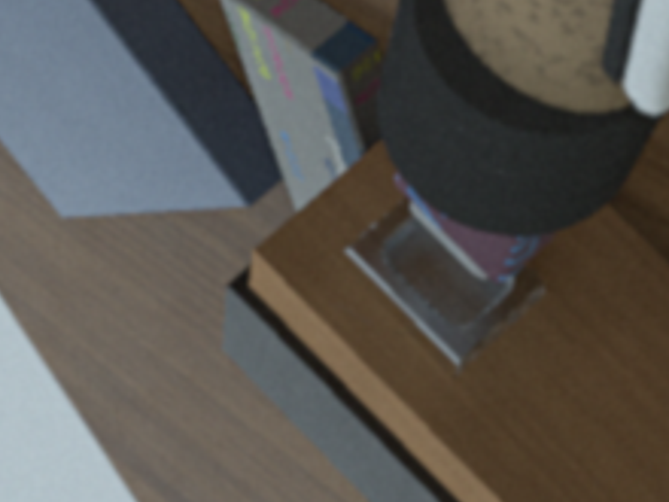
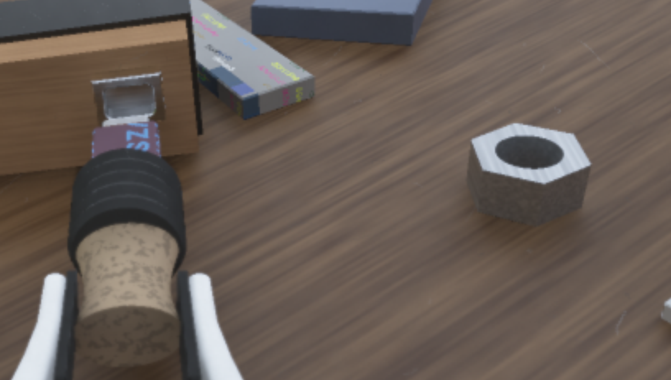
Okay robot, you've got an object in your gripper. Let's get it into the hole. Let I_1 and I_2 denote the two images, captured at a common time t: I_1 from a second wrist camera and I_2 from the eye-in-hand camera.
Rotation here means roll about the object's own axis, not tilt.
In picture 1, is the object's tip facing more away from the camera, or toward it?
Away
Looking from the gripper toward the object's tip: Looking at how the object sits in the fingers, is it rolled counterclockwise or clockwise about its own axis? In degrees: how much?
8 degrees counterclockwise
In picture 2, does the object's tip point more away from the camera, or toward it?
Away
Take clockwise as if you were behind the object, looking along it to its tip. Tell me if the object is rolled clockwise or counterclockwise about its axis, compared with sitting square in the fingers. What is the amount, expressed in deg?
8 degrees counterclockwise
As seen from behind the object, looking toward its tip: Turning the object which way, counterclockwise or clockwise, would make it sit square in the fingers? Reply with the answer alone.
Clockwise
